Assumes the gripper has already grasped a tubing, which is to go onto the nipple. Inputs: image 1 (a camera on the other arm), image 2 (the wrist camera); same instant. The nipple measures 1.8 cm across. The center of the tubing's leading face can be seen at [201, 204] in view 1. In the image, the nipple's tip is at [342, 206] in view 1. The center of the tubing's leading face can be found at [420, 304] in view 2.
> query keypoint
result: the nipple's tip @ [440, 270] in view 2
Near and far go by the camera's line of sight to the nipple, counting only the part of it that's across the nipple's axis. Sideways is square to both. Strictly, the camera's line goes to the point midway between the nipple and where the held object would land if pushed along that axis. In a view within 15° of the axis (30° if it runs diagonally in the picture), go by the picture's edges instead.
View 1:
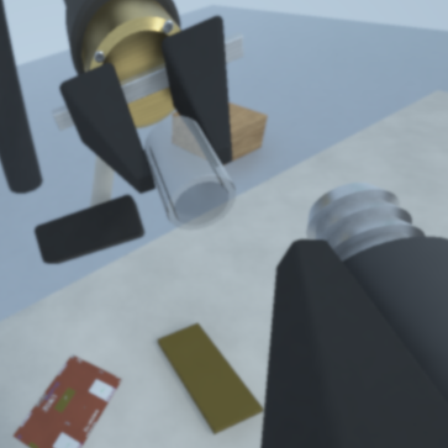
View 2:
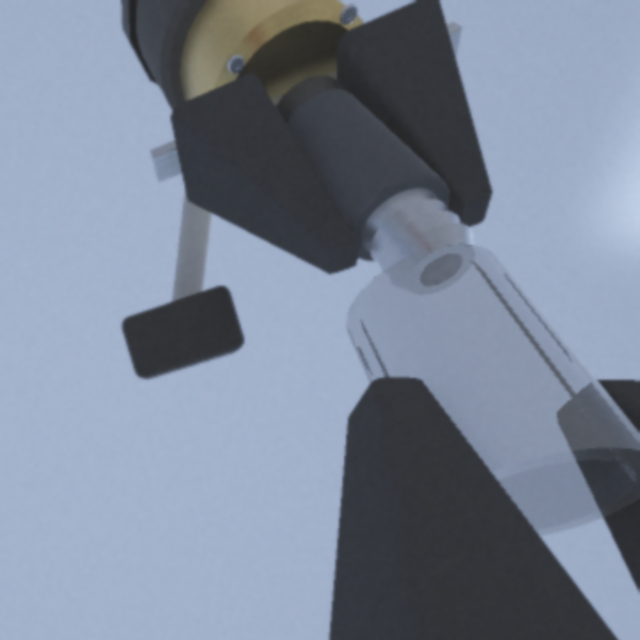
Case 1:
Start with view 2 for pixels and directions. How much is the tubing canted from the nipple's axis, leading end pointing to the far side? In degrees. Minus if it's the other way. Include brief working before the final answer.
If it were straight, the tubing would be seen about 54° from end-on
It's seen about 49° from end-on
Its tail end leans 54 - 49 = 5° to the near side, so its leading end points to the far side
So: 5

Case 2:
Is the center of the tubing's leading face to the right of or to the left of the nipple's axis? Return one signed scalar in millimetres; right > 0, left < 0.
-5.9

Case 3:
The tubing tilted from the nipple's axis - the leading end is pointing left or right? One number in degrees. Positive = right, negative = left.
5

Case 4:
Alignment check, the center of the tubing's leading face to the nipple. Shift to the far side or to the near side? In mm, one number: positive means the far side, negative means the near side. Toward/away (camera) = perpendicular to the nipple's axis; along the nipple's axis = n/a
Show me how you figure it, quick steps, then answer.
View 2: leading end at [420, 304], nipple at [440, 270]
View 1: leading end at [201, 204], nipple at [342, 206]
Let g be the gap along the axis, d the offset away from view 2's camera, and s the offset to the right in view 2
s ≈ -5.9 mm
In view 2 it looks 2.7 mm out along the axis: 0.79 g + 0.61 d + 0.01 s = 2.7
In view 1 it looks -33.0 mm across the axis (right is positive): 0.97 d + 0.25 s = -33.0
Solving: g = 28.6 mm, d = -32.5 mm
So: 32.5
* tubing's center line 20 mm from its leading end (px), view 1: [184, 170]
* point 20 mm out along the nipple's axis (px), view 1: [311, 155]
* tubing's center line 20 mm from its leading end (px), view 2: [474, 393]
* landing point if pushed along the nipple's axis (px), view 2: [348, 212]
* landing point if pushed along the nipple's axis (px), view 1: [218, 272]
